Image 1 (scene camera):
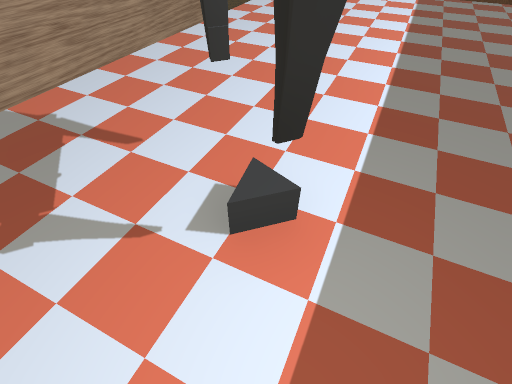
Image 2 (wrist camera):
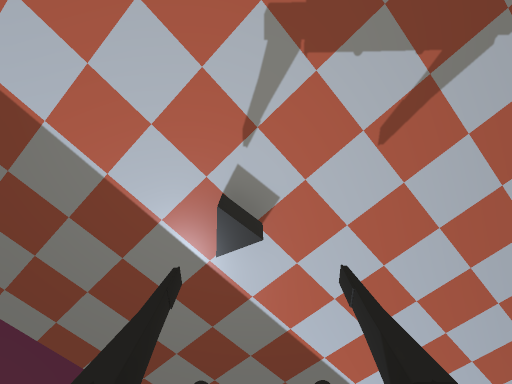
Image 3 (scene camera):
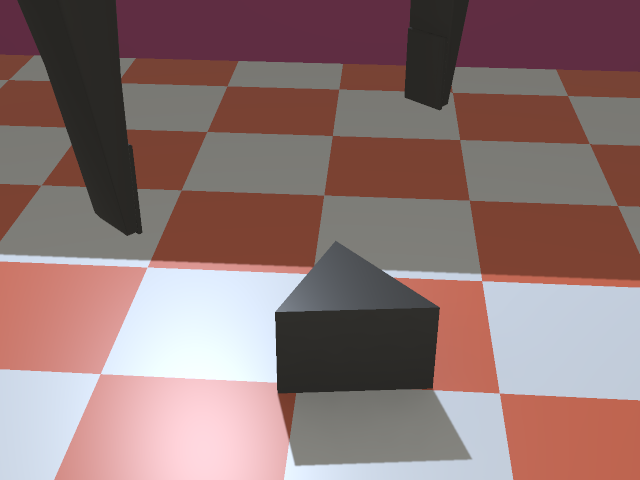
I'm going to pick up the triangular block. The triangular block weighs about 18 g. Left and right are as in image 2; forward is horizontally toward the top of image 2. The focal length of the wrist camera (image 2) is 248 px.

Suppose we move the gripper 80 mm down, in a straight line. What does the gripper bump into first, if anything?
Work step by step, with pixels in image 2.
Path of the gripper's tip: [260, 274] to [259, 214]
Height above the table: 73 mm to -7 mm
After 73 mm, a finger hits the table at [205, 212].
Answer: The table
